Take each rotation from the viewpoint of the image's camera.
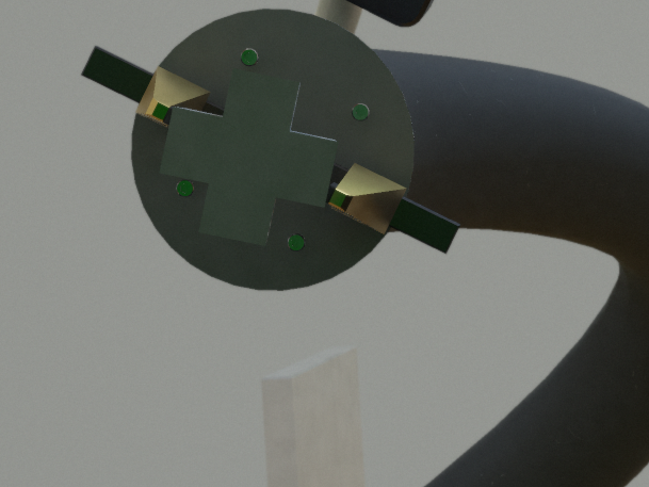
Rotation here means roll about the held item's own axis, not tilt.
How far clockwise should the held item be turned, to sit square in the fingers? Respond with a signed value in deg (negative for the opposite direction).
14
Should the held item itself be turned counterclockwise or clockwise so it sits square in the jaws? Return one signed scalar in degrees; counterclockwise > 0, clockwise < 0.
-14
